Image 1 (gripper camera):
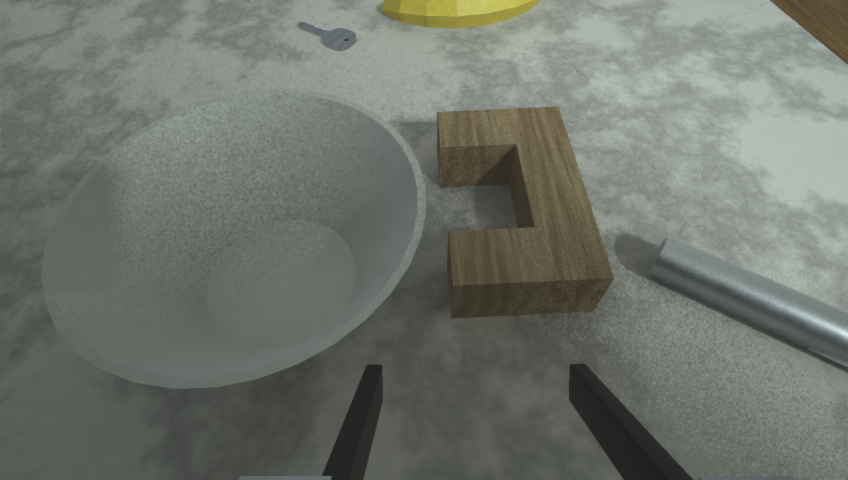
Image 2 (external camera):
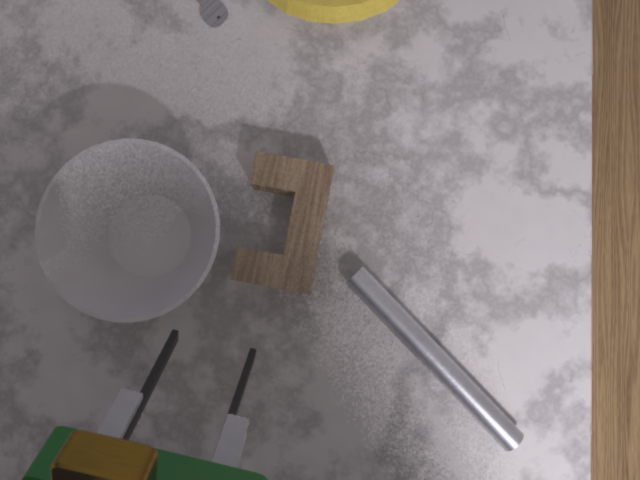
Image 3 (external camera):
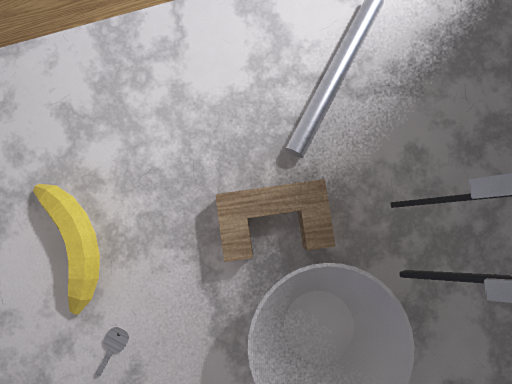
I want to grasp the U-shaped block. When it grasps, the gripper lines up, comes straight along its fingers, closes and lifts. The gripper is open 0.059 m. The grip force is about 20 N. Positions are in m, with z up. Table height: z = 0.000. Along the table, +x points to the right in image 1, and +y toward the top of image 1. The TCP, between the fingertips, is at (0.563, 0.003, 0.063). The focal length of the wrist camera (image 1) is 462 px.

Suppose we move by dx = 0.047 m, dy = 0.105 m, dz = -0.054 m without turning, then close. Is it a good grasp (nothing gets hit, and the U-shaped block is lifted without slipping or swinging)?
No.

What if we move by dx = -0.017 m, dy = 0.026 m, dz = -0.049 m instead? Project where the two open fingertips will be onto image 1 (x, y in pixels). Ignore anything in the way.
(357, 359) and (491, 358)

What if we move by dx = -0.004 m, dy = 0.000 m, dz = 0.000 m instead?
(369, 382) and (554, 381)

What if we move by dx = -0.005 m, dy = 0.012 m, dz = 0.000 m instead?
(369, 347) and (546, 346)
